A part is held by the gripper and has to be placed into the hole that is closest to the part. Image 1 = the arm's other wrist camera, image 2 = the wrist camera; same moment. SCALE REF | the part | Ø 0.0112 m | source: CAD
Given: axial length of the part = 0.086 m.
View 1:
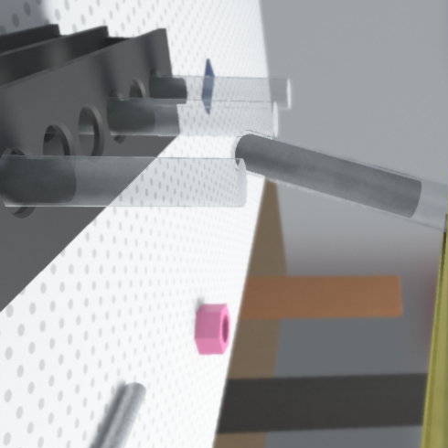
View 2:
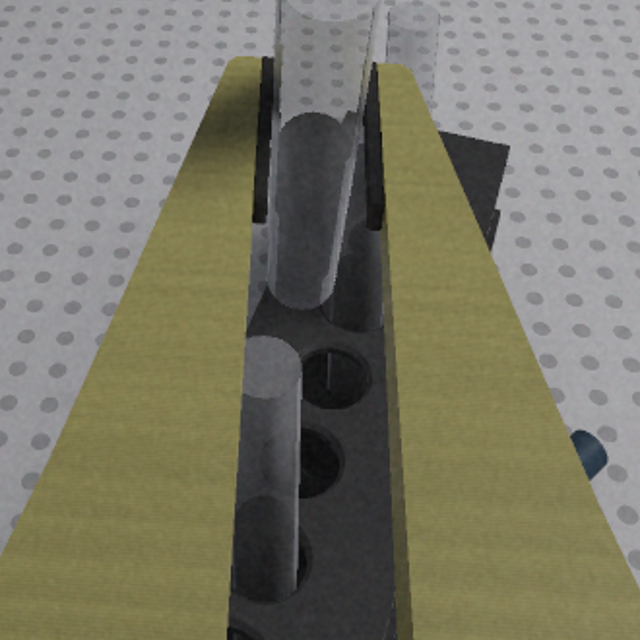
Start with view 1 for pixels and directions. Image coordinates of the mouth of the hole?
(60, 154)
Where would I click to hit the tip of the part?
(241, 149)
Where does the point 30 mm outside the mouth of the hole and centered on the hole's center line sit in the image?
(186, 156)
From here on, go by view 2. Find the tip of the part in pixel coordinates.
(300, 278)
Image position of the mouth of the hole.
(299, 458)
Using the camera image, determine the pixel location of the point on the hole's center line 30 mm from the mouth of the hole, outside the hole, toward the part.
(302, 345)
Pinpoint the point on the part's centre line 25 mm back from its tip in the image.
(306, 216)
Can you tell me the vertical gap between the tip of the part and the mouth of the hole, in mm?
43 mm
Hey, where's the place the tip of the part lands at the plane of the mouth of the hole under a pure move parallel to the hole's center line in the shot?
(297, 446)
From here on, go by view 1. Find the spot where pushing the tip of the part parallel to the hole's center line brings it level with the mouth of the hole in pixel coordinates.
(63, 147)
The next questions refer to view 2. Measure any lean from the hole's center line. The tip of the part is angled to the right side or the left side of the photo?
It is angled to the left side.
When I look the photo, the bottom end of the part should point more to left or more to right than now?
right
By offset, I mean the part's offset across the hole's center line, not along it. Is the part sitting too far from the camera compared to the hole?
Yes
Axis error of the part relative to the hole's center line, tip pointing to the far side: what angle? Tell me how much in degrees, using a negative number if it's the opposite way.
23
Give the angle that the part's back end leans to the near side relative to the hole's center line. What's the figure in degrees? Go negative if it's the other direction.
23
